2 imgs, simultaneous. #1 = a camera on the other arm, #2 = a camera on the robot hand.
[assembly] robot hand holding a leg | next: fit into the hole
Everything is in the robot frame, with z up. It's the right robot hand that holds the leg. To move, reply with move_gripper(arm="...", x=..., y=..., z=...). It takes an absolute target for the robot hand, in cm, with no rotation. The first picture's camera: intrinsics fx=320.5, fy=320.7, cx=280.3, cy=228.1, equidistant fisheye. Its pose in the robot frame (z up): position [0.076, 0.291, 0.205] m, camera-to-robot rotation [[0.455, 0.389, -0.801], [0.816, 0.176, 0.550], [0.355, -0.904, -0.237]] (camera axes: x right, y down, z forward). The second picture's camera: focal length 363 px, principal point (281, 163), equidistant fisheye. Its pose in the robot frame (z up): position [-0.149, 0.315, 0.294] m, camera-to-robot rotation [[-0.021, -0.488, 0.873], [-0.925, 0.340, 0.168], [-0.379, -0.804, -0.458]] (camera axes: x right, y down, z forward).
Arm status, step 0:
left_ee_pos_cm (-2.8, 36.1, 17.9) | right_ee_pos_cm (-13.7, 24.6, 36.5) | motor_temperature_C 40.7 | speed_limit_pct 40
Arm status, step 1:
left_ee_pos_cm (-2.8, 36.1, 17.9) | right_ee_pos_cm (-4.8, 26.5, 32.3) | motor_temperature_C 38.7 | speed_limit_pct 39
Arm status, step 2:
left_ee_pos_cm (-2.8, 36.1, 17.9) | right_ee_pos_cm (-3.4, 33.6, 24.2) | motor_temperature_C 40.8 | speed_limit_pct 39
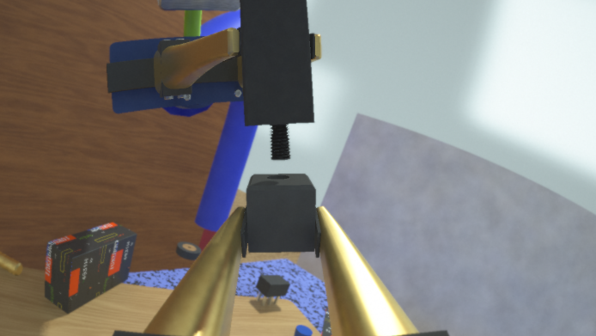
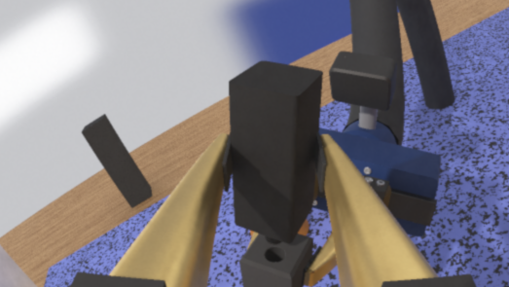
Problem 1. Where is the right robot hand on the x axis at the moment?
-3.4
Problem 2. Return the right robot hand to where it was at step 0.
move_gripper(arm="right", x=-13.7, y=24.6, z=36.5)
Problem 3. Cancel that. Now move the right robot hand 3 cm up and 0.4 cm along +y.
move_gripper(arm="right", x=-3.4, y=34.0, z=27.2)
